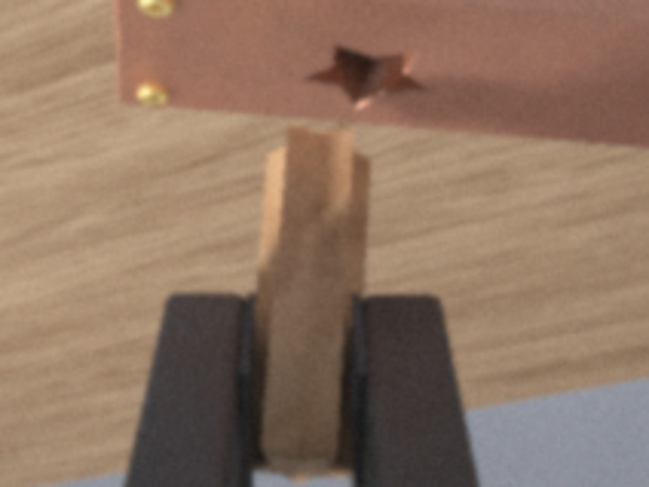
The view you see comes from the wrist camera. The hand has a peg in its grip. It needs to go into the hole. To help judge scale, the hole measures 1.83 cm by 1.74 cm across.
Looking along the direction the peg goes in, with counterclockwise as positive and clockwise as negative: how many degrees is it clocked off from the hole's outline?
6°
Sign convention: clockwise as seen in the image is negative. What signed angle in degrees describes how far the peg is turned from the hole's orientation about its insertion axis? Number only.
6
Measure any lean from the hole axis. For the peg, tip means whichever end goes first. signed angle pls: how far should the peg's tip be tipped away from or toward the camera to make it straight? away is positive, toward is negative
-4°
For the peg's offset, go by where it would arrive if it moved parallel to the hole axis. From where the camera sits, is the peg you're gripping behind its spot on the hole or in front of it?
Behind
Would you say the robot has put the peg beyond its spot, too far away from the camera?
Yes
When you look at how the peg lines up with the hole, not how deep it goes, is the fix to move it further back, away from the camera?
No
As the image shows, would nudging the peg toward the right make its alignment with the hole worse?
No
